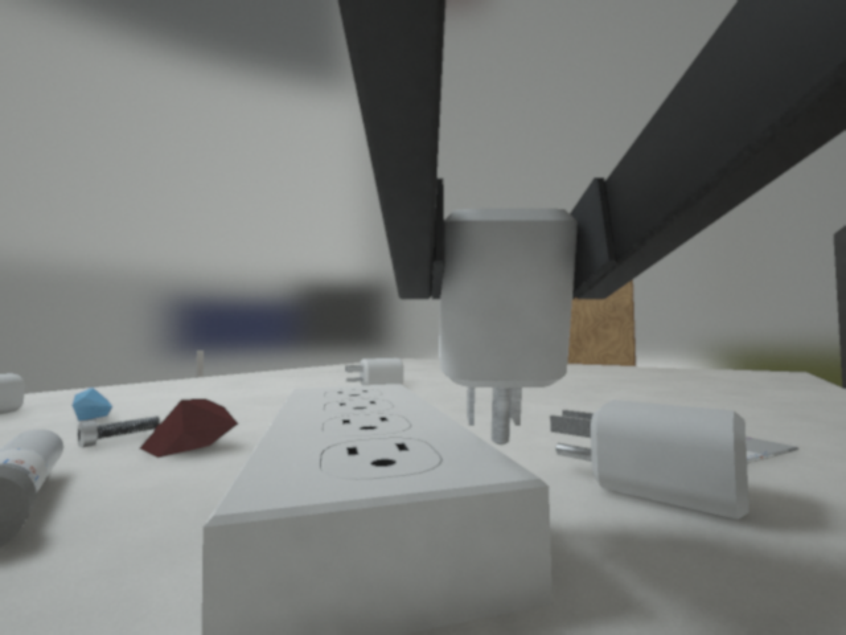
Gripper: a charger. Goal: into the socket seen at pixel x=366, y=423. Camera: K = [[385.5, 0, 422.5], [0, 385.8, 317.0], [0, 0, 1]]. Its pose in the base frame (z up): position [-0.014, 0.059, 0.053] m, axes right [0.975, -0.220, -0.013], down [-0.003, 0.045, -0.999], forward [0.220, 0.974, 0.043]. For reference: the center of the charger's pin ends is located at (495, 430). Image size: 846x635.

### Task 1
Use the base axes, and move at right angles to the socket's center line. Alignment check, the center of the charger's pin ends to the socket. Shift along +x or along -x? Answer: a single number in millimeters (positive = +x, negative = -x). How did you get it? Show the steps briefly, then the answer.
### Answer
Move right ≈ -38.4 mm, along [0.98, -0.22, 0.00]
Move to the far side ≈ 23.2 mm, along [0.22, 0.98, 0.00]
x: -38.4 × 0.98 + 23.2 × 0.22 = -32.5 mm
Answer: -32.5

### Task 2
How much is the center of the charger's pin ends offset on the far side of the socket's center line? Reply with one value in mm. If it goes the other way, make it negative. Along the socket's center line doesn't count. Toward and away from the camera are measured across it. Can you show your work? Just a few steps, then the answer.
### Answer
Tip at (495, 430), socket at (366, 423)
Gap along the axis ≈ 3.1 mm
Pushed straight in, it lands at (496, 441)
Its miss has a component of 19.6 px to the near side
Scale that way ≈ 0.85 px/mm
Offset = 19.6 / 0.85 = 23.1 mm
Answer: -23.1

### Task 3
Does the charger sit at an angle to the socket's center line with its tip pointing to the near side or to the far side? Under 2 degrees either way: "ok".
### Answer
Far side

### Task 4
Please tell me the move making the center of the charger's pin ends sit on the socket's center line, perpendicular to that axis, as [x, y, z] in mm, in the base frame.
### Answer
[-32.3, 31.1, 0.0]

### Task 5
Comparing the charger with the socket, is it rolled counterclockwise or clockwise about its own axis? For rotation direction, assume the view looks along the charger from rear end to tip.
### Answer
Clockwise

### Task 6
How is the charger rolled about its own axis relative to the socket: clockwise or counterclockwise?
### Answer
Clockwise

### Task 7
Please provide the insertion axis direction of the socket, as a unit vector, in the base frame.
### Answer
[0.00, 0.00, -1.00]

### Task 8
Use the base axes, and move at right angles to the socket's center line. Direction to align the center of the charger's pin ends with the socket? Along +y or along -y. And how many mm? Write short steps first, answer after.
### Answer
Move right ≈ -38.4 mm, along [0.98, -0.22, 0.00]
Move to the far side ≈ 23.2 mm, along [0.22, 0.98, 0.00]
y: -38.4 × -0.22 + 23.2 × 0.98 = 31.2 mm
Answer: +y, 31.2 mm

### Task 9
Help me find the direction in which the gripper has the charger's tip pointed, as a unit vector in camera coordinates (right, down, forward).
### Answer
[0.00, 0.98, 0.19]

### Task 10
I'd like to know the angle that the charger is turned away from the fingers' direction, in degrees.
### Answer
63 degrees

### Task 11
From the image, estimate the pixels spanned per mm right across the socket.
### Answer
3.0
